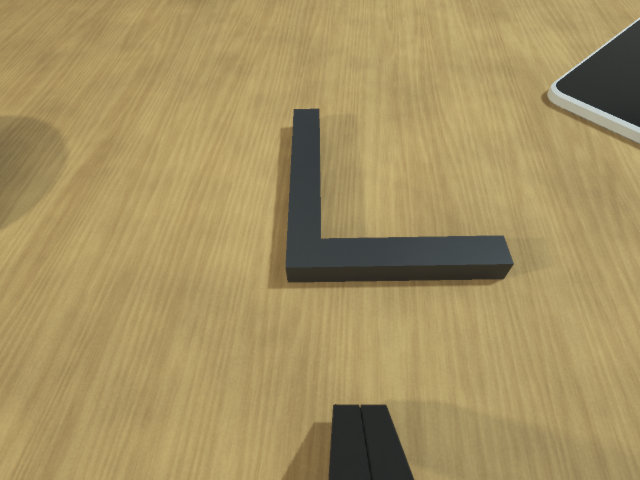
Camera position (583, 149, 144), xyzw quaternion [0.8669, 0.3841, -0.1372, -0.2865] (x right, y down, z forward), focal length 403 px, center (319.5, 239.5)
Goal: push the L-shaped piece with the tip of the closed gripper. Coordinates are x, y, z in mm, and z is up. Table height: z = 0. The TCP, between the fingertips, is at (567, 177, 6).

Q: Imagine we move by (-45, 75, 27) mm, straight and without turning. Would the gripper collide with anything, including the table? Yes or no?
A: No
